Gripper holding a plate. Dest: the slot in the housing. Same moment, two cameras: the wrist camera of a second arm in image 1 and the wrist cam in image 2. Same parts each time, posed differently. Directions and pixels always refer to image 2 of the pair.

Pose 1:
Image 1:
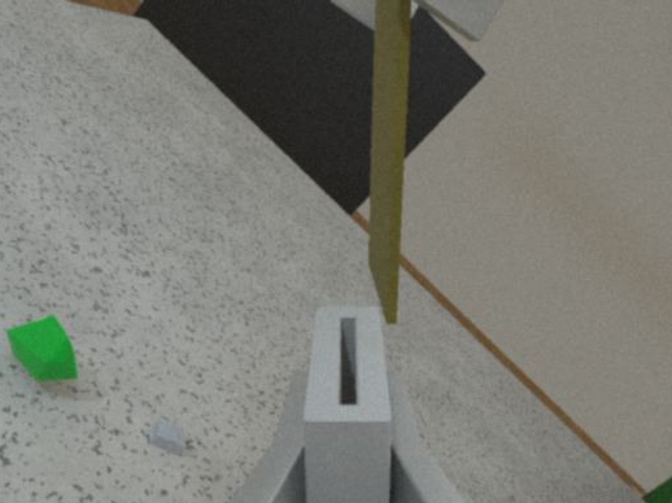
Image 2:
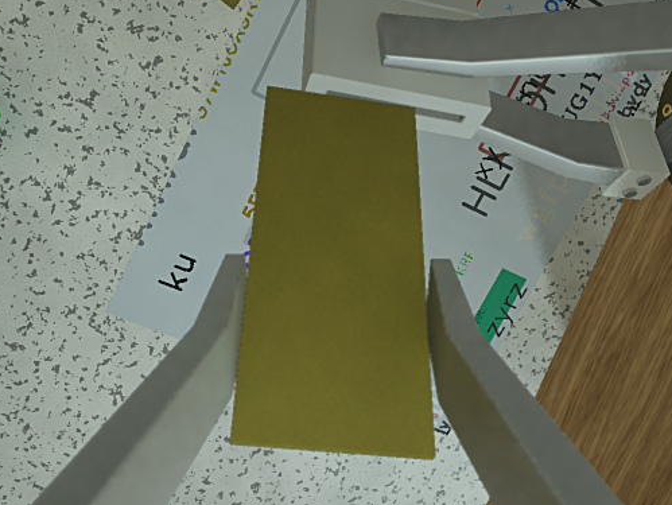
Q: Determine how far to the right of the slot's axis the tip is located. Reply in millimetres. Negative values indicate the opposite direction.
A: -14.9
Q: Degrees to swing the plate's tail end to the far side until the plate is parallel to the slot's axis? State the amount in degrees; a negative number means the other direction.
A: 0.9
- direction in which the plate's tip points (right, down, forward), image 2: [0.03, -0.83, 0.56]

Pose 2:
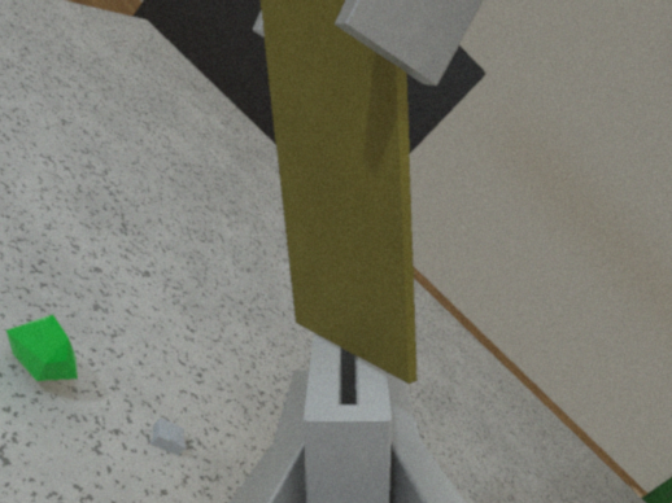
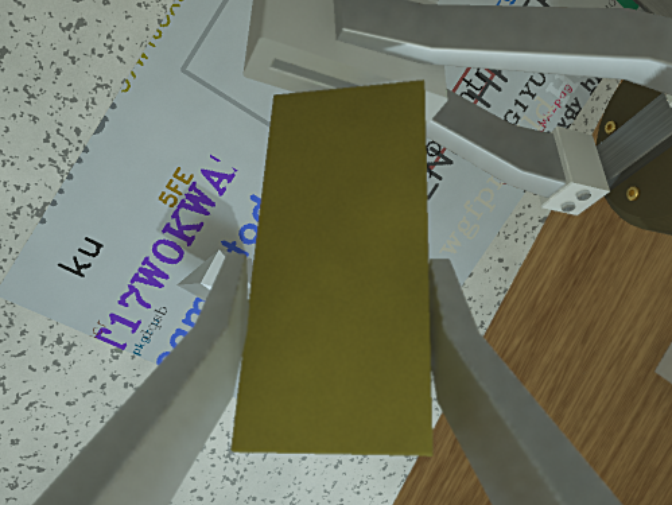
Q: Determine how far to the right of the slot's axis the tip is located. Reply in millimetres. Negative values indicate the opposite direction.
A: 0.2
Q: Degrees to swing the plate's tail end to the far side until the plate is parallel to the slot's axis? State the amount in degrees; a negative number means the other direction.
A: -3.7
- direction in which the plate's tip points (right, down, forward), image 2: [0.06, -0.86, 0.51]
